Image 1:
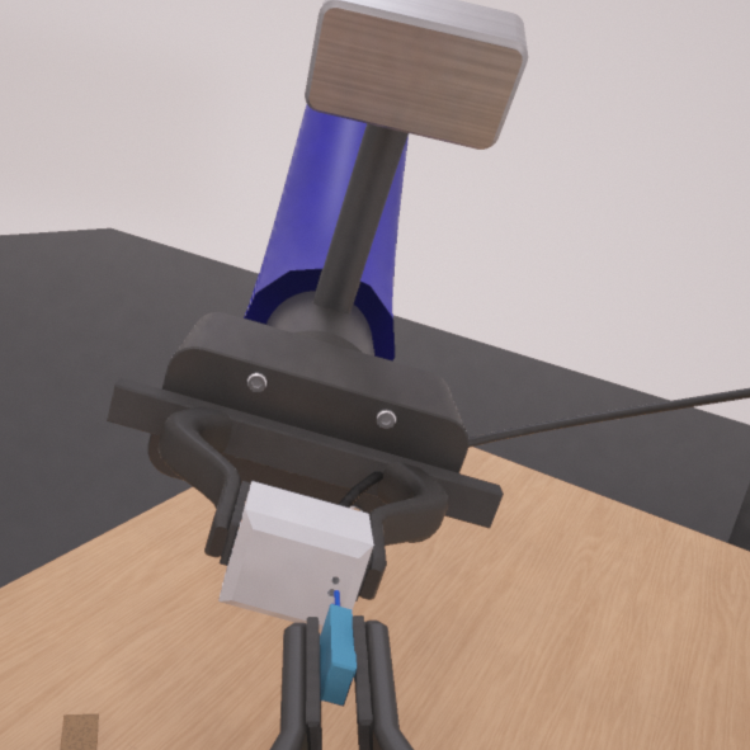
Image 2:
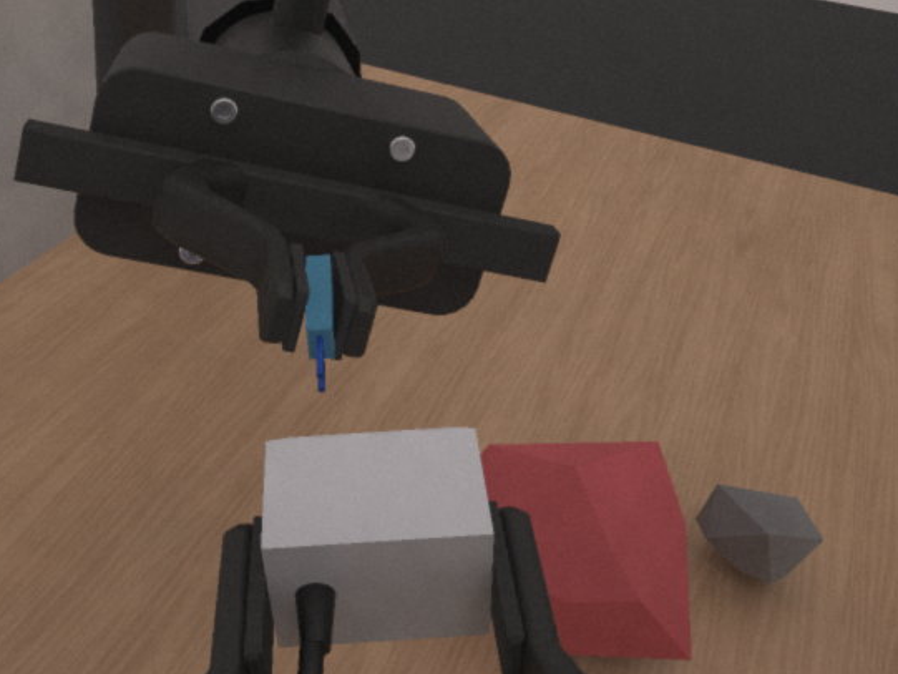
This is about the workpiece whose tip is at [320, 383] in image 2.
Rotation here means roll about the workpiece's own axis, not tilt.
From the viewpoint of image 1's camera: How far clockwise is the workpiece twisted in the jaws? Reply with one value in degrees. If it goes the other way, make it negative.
+19
